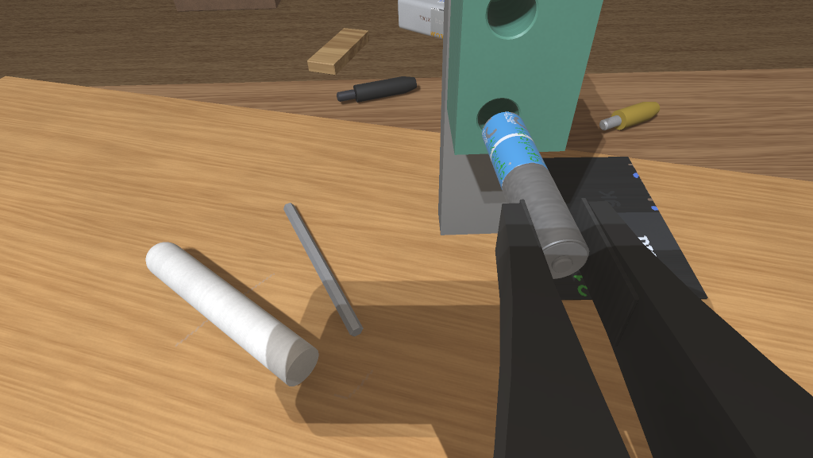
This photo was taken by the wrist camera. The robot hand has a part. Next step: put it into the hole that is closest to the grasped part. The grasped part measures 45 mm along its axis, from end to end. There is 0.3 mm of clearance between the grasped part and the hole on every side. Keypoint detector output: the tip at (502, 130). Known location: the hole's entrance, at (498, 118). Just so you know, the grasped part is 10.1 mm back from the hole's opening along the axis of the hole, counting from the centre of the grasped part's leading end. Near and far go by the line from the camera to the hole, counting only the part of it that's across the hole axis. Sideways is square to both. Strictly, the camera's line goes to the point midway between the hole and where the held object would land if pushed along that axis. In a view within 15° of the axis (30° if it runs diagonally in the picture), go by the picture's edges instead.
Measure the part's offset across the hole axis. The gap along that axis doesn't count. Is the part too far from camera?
No
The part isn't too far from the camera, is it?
No, it isn't.
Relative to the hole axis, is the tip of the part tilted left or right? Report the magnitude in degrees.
Left, 4°
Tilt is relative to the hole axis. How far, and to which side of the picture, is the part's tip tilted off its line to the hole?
4° to the left
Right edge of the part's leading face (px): (522, 122)
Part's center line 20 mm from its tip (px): (524, 179)
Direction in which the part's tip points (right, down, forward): [-0.09, -0.69, 0.72]
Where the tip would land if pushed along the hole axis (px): (496, 109)
